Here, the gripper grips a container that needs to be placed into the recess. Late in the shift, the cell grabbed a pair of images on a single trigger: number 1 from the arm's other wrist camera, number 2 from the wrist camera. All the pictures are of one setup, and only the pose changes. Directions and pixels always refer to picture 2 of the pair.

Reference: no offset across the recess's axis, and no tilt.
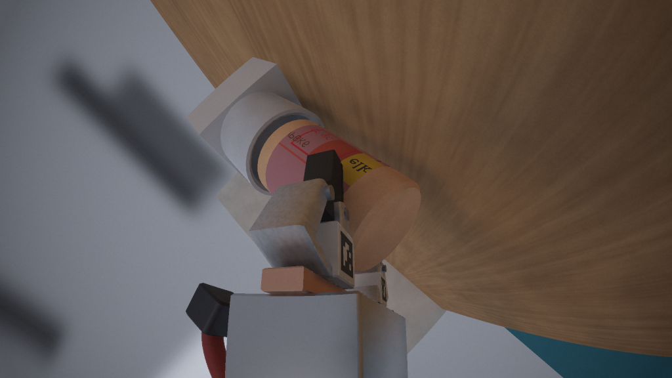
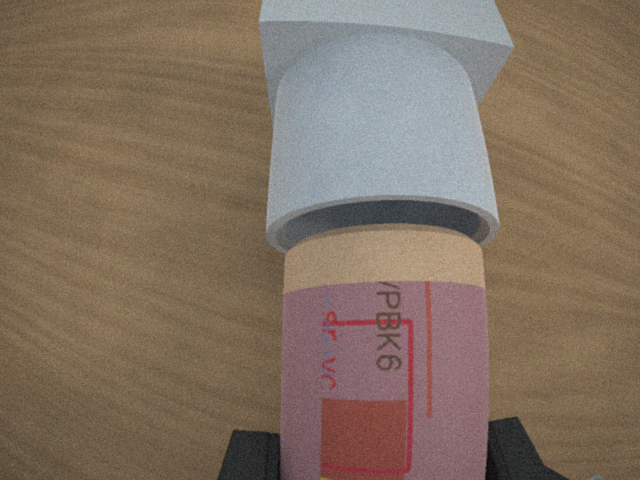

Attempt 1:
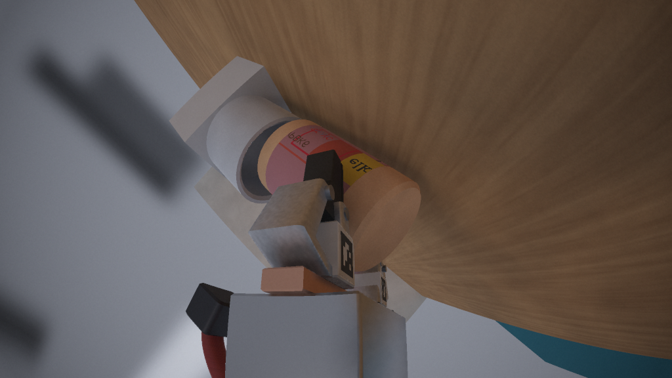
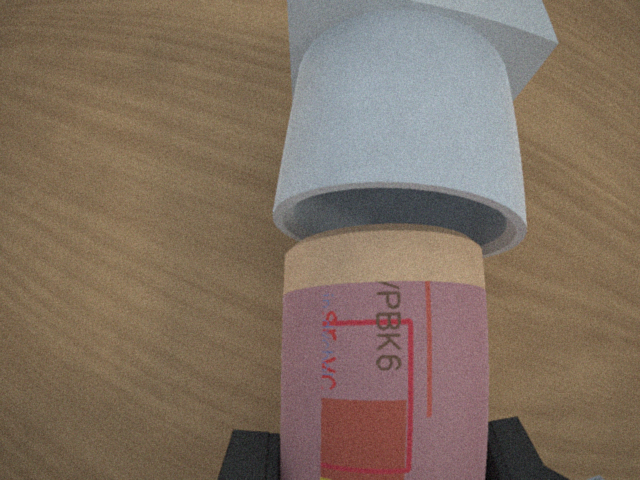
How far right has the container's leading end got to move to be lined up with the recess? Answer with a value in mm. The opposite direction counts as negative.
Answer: 3.4
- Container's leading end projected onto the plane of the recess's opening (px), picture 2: (384, 243)
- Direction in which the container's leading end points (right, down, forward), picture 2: [0.01, -0.96, 0.29]
